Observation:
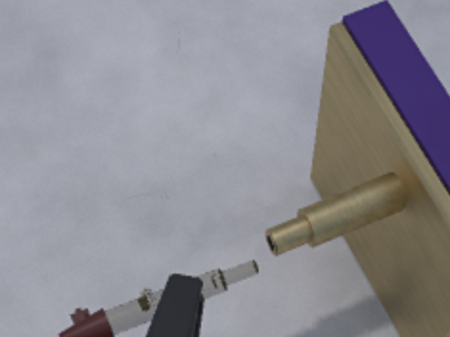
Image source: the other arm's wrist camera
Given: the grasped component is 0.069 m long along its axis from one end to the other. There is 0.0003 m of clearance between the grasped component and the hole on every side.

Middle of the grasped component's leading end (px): (256, 266)
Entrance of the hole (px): (270, 243)
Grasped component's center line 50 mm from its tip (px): (115, 320)
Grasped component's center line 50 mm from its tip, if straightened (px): (116, 324)
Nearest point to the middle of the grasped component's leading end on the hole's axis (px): (250, 251)
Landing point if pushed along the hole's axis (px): (275, 258)
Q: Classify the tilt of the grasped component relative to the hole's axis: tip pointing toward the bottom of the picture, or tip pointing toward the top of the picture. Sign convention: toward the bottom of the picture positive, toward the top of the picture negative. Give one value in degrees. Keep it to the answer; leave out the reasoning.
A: 1
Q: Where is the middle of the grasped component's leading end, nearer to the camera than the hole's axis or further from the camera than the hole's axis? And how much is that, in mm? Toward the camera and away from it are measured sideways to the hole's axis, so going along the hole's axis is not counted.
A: Hard to tell from this view: probably between 3 mm nearer and 8 mm further. I'd look again from closer, or from another side.
